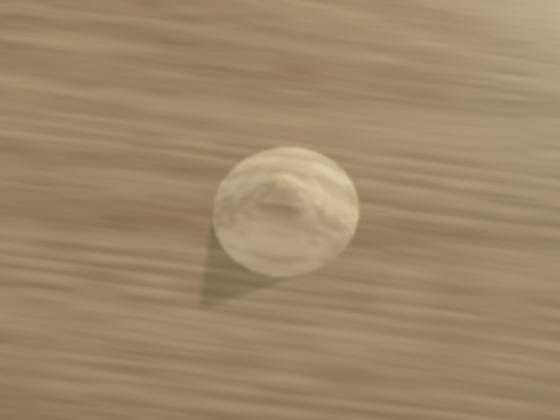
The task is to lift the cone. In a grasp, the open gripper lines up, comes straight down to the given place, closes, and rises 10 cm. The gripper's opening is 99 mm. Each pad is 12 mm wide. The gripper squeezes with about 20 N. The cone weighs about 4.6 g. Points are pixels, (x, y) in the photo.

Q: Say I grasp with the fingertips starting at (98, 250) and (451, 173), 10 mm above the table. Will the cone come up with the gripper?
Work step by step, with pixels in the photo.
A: Way in: clear.
The fingers overlap it by 5 mm from their tips.
They meet a corner or a slope.
That's too steep for friction to hold.
Answer: No.
